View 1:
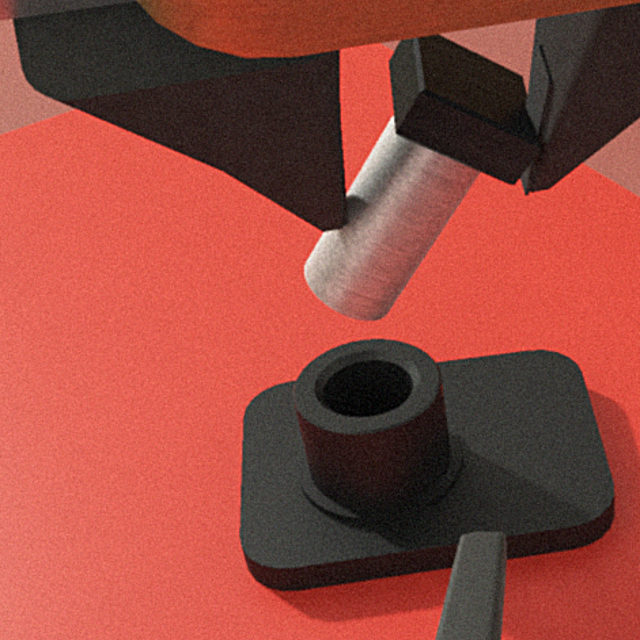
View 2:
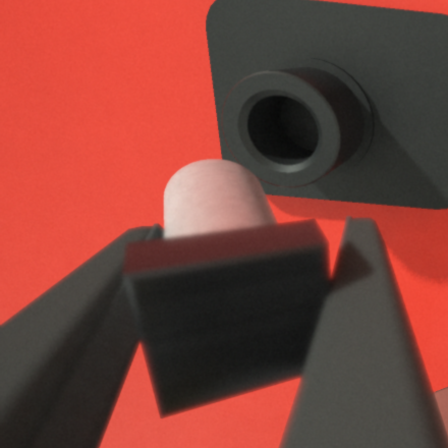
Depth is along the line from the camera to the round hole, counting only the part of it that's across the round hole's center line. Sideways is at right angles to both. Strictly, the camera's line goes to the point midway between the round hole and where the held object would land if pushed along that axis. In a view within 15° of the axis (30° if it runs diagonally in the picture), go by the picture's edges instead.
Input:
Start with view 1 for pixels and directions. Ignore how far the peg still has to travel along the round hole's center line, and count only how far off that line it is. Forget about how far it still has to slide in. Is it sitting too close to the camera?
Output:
Yes

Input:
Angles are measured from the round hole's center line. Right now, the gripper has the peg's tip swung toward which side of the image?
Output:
Left
